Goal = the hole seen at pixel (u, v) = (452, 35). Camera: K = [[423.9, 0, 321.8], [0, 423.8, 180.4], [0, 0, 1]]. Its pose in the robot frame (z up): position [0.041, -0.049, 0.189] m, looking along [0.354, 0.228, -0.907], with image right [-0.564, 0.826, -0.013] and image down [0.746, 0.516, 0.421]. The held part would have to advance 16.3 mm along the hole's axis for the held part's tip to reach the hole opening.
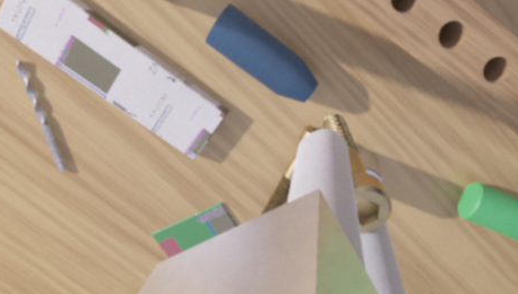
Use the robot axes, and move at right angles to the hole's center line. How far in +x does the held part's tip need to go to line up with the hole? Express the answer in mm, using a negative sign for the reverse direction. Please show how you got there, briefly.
Move right ≈ 39.1 mm, along [-0.56, 0.83, 0.00]
Move down in the image ≈ -26.0 mm, along [0.83, 0.56, 0.00]
x: 39.1 × -0.56 + -26.0 × 0.83 = -43.5 mm
=> -43.5

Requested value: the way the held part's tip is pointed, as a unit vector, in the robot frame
[0.01, -0.14, -0.99]

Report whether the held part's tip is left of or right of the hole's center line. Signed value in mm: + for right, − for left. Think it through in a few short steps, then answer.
Tip at (334, 124), hole at (452, 35)
Gap along the axis ≈ 16.3 mm
Pushed straight in, it lands at (333, 111)
Its miss has a component of 113.3 px left
Scale that way ≈ 2.9 px/mm
Offset = 113.3 / 2.9 = 39.1 mm
=> -39.1

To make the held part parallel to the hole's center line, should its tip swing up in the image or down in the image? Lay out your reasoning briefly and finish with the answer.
Tip at (334, 124)
50 mm back along its center line: (363, 207)
If it were straight, that would be at (336, 193)
The difference has a component of 14.8 px down in the image
At about 4.04 px/mm, that's 14.8 / 4.04 = 3.7 mm
Its rear end leans asin(3.7 / 50) = 4° that way, so its tip points up in the image
=> down

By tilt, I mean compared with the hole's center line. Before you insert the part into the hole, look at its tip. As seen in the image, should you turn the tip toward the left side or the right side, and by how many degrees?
The right side, 7 degrees

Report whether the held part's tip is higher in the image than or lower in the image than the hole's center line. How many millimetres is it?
lower, 26.0 mm

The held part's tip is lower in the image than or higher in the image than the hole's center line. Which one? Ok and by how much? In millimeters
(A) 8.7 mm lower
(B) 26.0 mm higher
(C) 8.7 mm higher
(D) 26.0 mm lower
D

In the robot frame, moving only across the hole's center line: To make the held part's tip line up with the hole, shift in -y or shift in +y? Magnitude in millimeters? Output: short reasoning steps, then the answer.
Move right ≈ 39.1 mm, along [-0.56, 0.83, 0.00]
Move down in the image ≈ -26.0 mm, along [0.83, 0.56, 0.00]
y: 39.1 × 0.83 + -26.0 × 0.56 = 17.9 mm
=> +y, 17.9 mm

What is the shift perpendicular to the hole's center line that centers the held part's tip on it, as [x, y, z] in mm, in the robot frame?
[-43.5, 17.7, 0.0]
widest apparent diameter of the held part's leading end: 24 px
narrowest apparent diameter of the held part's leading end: 22 px
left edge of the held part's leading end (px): (322, 125)
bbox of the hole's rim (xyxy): [438, 20, 466, 49]
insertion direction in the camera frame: [0.01, -0.42, 0.91]
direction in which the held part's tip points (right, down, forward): [-0.11, -0.48, 0.87]
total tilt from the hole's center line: 8°
